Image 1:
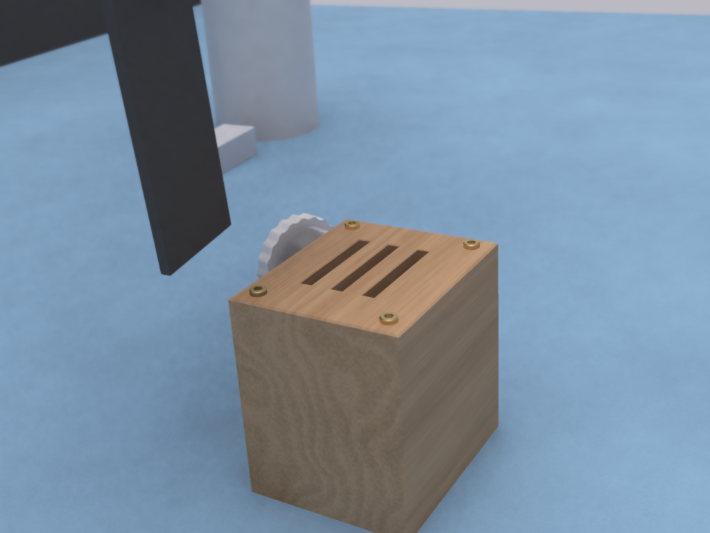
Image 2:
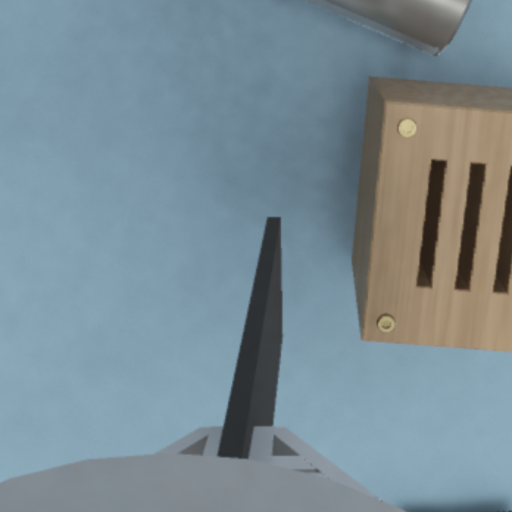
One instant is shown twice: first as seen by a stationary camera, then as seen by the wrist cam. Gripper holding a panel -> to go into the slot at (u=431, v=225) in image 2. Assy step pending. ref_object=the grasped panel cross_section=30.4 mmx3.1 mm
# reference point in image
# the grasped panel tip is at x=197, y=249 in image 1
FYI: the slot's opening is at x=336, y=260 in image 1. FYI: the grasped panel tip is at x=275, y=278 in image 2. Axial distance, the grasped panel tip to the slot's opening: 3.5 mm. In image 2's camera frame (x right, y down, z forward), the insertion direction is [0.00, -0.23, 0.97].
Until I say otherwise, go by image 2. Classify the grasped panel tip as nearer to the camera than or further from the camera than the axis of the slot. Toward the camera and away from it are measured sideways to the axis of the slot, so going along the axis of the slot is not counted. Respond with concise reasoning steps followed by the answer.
Image 2: tip at x=275, y=278, slot at x=431, y=225
Image 1: tip at x=197, y=249, slot at x=336, y=260
Let g be the gap along the axis, d the offset away from image 2's camera, and s the offset to the right in image 2
s ≈ -37.6 mm
In image 2 it looks -4.7 mm out along the axis: 0.31 g + 0.9 d + 0.31 s = -4.7
In image 1 it looks 6.0 mm out along the axis: 0.91 g - 0.38 d - 0.14 s = 6.0
Solving: g = 3.5 mm, d = 6.5 mm
Answer: further

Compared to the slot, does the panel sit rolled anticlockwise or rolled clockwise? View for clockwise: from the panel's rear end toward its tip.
anticlockwise

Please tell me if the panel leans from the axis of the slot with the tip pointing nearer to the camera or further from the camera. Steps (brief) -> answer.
Tip at x=275, y=278
50 mm back along its center line: x=256, y=403
If it were straight, that would be at x=258, y=382
The difference has a component of 21.9 px further from the camera
At about 5.42 px/mm, that's 21.9 / 5.42 = 4.0 mm
Its rear end leans asin(4.0 / 50) = 5° that way, so its tip points nearer to the camera
Answer: nearer

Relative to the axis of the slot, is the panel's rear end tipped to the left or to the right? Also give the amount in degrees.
left, 1°

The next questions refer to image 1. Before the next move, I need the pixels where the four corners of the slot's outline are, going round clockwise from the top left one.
x=300, y=282, x=359, y=239, x=370, y=240, x=311, y=284

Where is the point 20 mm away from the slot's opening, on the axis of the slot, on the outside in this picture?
x=331, y=190

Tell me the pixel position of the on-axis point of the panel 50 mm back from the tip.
x=162, y=71

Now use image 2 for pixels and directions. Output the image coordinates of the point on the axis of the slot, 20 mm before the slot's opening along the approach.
x=444, y=252

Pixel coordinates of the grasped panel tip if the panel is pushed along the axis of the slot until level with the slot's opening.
x=276, y=272

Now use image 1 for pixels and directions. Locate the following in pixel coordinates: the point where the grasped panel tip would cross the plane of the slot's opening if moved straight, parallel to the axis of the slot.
x=199, y=260

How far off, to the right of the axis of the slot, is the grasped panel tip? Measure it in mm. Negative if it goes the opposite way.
-36.9

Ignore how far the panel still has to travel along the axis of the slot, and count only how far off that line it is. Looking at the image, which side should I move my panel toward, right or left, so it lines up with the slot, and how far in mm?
Right, 36.9 mm

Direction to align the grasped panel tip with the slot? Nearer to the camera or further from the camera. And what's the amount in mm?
nearer, 9.6 mm
